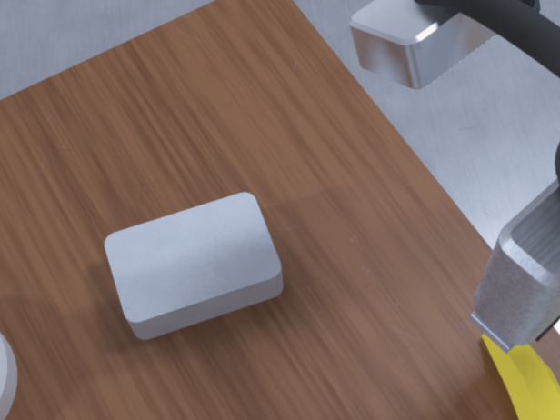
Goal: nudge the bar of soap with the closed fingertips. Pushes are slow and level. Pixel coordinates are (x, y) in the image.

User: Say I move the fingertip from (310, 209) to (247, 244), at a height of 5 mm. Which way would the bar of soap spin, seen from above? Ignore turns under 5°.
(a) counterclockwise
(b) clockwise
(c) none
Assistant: c
